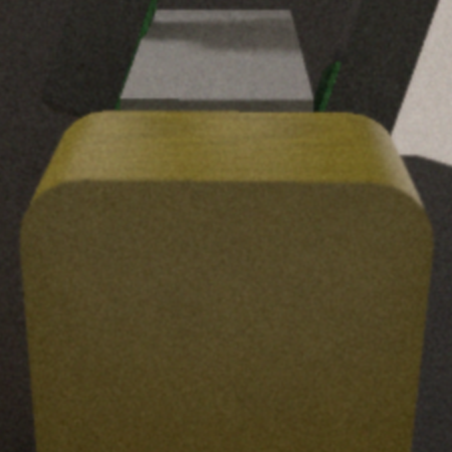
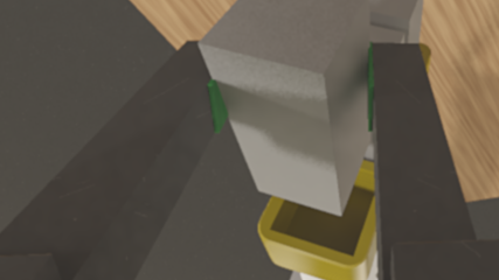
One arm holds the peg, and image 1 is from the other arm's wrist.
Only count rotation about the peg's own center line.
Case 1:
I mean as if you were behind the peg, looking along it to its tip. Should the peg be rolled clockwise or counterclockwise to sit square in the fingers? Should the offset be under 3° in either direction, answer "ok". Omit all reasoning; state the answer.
counterclockwise

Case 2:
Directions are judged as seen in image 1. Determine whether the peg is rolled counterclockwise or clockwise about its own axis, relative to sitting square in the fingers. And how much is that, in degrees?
counterclockwise, 19°

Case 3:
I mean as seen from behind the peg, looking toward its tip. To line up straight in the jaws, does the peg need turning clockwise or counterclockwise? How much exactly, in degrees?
counterclockwise, 19°

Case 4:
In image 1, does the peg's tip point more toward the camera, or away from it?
toward

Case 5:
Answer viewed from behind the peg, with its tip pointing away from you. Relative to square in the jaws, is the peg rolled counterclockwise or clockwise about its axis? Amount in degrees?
clockwise, 19°
